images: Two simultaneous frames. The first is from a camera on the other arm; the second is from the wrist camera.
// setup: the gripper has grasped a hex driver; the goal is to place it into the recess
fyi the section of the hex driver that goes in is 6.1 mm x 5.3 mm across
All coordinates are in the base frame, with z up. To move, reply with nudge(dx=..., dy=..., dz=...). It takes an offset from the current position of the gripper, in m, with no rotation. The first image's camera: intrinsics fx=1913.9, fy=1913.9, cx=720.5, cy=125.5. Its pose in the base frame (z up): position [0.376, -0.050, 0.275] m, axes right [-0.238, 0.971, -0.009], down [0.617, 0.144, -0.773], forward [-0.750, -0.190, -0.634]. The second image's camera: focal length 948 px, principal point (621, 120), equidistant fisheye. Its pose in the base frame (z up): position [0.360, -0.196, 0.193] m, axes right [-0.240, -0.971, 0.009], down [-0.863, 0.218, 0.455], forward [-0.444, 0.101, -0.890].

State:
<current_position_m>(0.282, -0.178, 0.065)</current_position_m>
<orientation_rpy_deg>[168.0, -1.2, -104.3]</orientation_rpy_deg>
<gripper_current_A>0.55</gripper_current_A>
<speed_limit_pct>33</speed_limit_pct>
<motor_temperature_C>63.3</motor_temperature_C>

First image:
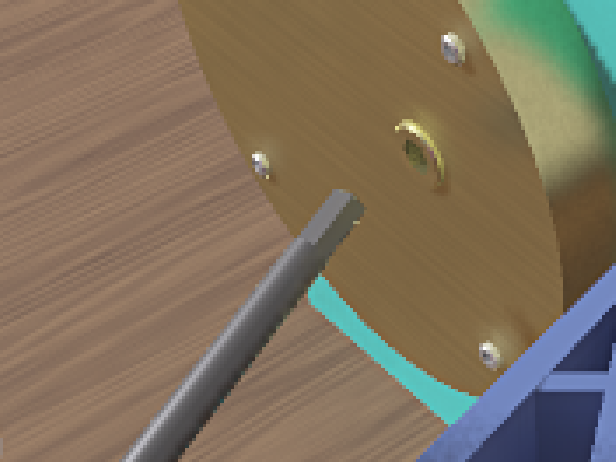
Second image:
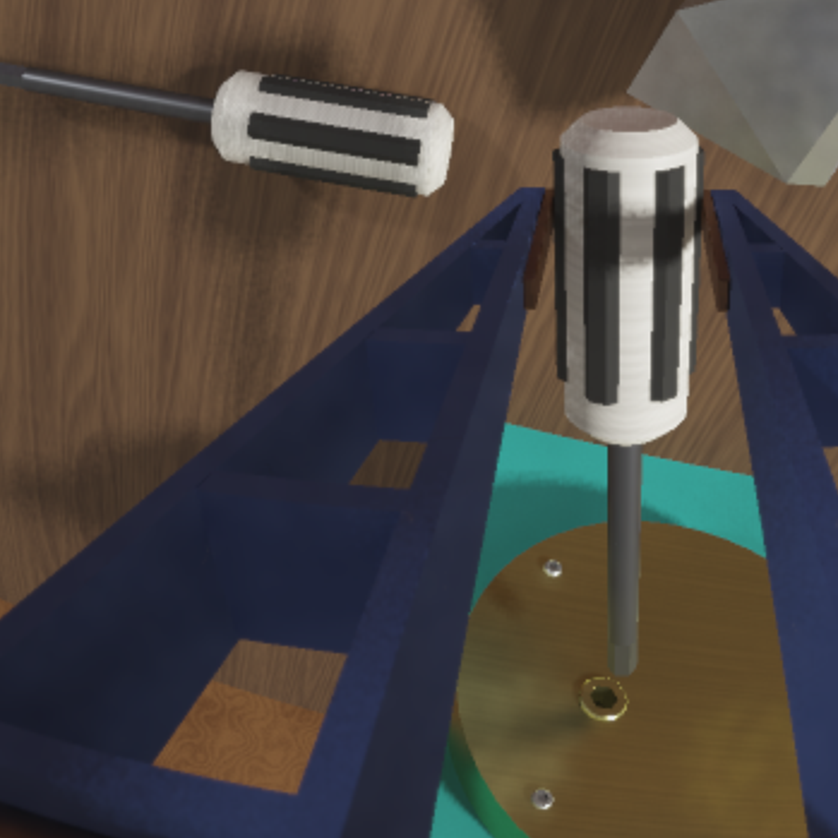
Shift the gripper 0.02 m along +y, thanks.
nudge(dx=0.000, dy=0.020, dz=0.000)

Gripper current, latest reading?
0.55 A
